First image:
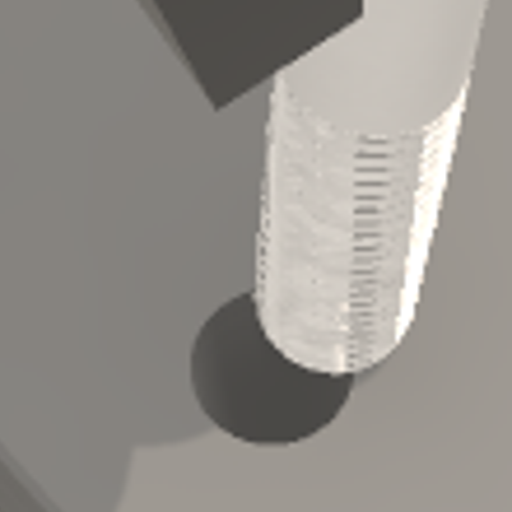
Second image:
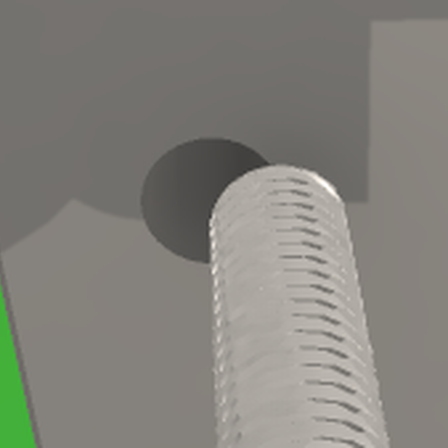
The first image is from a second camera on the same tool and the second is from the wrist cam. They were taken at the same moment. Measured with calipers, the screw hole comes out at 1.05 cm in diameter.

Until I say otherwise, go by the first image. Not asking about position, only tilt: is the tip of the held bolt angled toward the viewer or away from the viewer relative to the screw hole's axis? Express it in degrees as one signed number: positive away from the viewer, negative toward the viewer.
-1

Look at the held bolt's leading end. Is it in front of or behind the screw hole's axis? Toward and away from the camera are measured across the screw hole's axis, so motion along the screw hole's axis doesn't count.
behind

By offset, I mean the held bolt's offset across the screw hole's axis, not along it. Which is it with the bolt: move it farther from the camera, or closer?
Move it closer to the camera, 2.5 mm.

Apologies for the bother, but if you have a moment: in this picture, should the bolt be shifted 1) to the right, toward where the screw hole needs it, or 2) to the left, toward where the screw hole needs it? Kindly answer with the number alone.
2

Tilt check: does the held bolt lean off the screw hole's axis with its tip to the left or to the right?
left

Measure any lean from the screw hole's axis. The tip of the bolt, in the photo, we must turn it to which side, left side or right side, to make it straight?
right
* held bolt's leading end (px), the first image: x=333, y=302
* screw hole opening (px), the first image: x=272, y=366
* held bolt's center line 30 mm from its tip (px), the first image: x=371, y=69
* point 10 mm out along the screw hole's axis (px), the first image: x=264, y=309
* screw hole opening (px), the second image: x=212, y=201
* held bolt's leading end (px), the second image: x=277, y=221
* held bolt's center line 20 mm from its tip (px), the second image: x=297, y=400
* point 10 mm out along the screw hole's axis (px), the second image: x=202, y=276
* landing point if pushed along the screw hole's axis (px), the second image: x=278, y=198
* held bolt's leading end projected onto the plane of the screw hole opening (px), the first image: x=335, y=322
